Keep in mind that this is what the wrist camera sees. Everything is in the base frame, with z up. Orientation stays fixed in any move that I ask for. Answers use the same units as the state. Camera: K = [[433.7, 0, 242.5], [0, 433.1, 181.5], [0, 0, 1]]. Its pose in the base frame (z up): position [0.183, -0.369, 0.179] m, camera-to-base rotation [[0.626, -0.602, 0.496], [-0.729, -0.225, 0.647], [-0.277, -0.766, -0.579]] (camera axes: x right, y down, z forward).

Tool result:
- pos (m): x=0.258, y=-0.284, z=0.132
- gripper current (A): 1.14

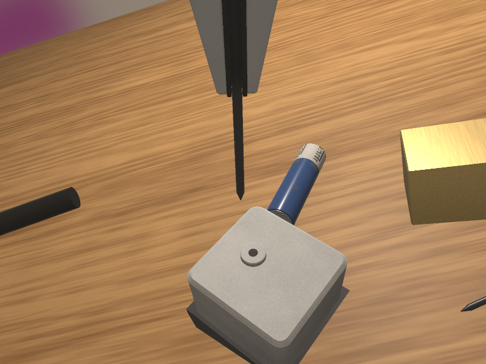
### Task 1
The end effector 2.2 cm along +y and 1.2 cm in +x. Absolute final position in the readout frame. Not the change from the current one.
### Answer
x=0.270, y=-0.262, z=0.132
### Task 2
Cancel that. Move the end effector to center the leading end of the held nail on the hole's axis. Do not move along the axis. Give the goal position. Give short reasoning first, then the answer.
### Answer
Now at x=0.258, y=-0.284, z=0.132
Move by x=0.007, y=0.002, z=0.001
x: 0.258 + 0.007 = 0.265
y: -0.284 + 0.002 = -0.282
z: 0.132 + 0.001 = 0.133
=> x=0.265, y=-0.282, z=0.133
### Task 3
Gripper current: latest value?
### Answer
1.14 A
